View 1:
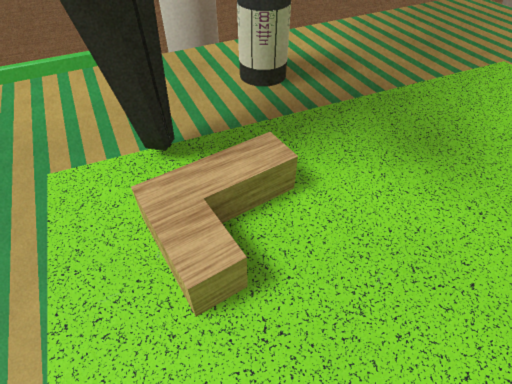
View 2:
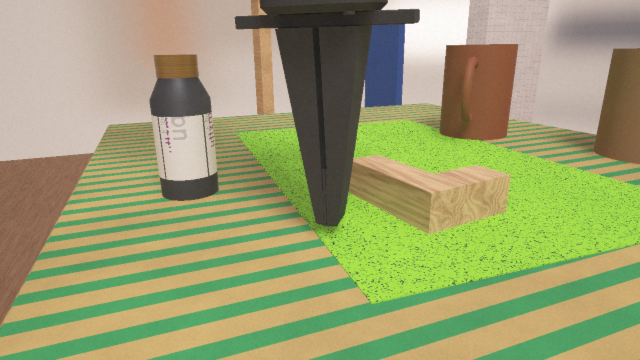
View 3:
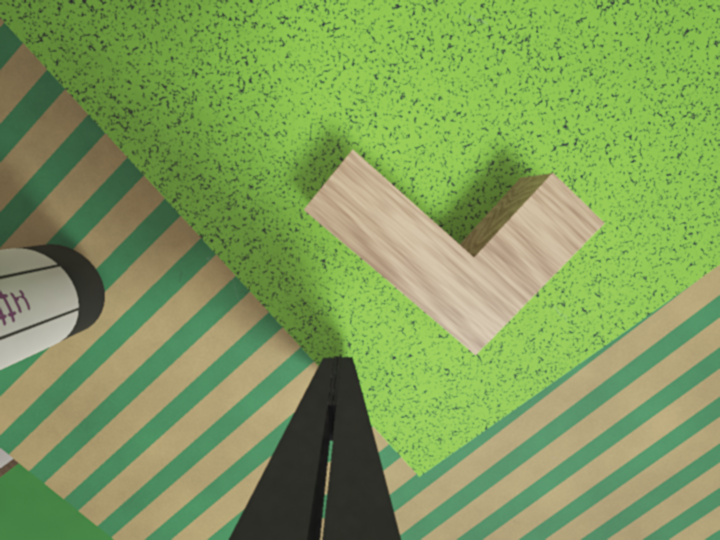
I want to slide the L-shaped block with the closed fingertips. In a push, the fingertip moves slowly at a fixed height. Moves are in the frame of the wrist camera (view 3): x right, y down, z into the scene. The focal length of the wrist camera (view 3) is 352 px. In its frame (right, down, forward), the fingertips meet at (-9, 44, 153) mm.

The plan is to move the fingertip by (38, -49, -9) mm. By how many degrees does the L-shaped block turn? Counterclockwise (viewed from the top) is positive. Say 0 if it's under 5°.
0
